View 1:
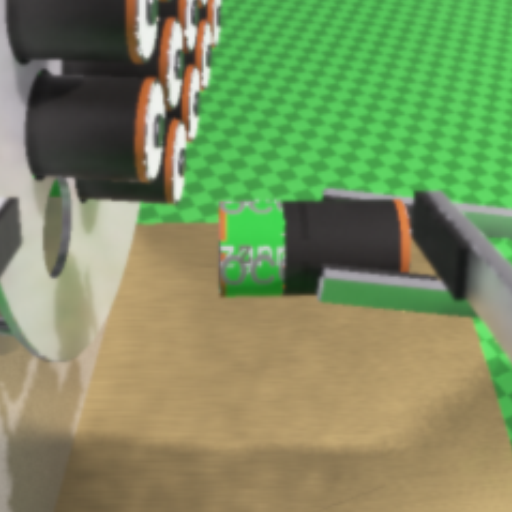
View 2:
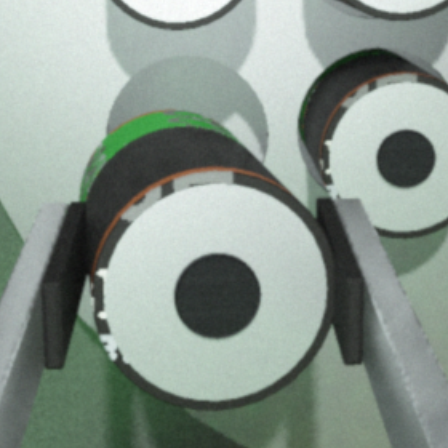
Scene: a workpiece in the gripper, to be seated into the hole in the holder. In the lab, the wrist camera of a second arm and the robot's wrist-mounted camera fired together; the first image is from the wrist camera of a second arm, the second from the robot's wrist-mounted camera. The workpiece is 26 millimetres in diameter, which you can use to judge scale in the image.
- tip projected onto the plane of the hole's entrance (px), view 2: (175, 147)
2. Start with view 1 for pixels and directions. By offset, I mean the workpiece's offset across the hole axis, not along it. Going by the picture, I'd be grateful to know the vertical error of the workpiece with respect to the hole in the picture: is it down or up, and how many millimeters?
Down, 3 mm
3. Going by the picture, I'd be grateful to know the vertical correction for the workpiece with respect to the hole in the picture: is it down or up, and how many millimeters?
Up, 3 mm
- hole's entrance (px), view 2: (187, 136)
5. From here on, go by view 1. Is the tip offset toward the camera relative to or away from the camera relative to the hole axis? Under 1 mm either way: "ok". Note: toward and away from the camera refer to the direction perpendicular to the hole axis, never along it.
ok
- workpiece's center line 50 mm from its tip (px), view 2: (216, 294)
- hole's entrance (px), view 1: (58, 227)
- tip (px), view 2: (170, 199)
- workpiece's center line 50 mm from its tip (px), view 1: (400, 246)
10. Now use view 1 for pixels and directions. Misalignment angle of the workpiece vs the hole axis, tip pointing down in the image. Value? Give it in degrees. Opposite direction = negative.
+5
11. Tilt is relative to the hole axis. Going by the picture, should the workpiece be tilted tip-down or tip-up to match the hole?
tip-up
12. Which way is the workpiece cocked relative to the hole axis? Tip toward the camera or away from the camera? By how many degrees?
toward, 5 deg
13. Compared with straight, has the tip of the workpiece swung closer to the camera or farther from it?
closer
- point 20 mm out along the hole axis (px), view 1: (128, 232)
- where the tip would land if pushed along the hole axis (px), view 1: (57, 237)
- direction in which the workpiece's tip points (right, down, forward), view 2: [-0.11, -0.19, 0.98]
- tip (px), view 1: (218, 249)
